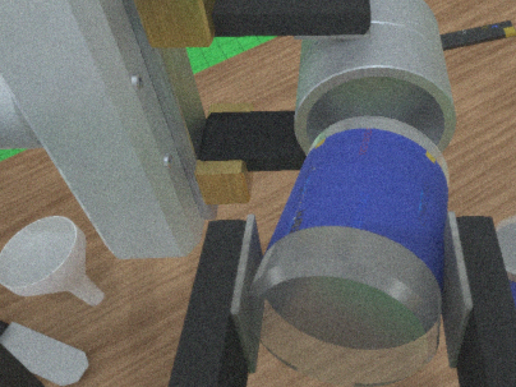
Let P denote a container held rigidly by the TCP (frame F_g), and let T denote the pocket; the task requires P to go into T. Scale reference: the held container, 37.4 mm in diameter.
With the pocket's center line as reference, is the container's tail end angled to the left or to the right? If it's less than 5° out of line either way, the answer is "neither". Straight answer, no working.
Left
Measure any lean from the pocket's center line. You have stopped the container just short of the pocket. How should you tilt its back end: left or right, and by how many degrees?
Right, 10°
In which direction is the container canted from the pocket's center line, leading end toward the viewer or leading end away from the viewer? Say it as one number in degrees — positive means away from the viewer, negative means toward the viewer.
+12
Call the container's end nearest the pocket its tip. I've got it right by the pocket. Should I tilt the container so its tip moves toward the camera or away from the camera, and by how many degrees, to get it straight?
Tip toward the camera, 12°
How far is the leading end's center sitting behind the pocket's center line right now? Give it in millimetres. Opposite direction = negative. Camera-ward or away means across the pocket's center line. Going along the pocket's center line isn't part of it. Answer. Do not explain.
-8
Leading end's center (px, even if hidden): [377, 171]
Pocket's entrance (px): [375, 129]
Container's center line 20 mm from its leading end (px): [365, 225]
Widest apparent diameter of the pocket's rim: 138 px
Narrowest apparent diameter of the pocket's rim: 96 px
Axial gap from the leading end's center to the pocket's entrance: 23 mm
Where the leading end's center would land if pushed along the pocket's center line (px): [374, 111]
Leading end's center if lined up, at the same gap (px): [378, 189]
